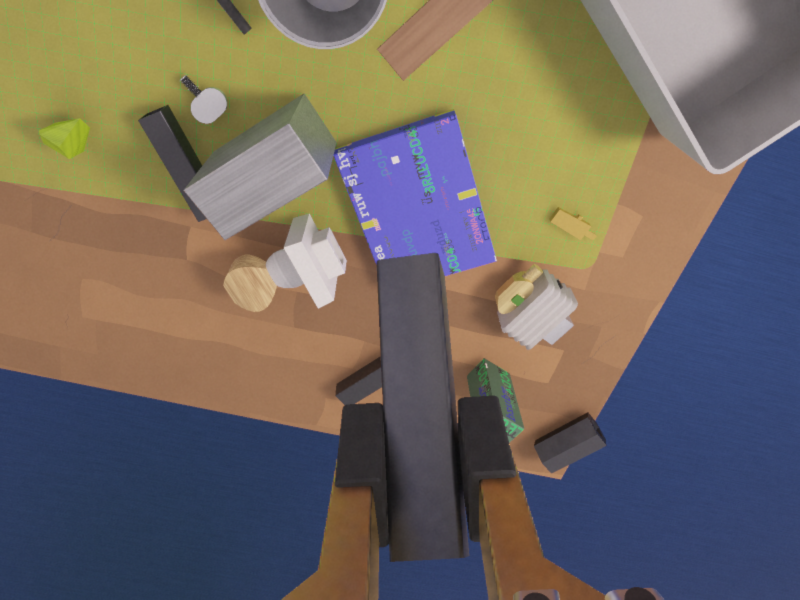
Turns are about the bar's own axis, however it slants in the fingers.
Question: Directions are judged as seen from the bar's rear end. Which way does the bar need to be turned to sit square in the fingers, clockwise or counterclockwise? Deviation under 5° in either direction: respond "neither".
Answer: clockwise

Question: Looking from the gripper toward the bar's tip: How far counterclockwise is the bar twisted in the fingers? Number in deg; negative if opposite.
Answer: 8
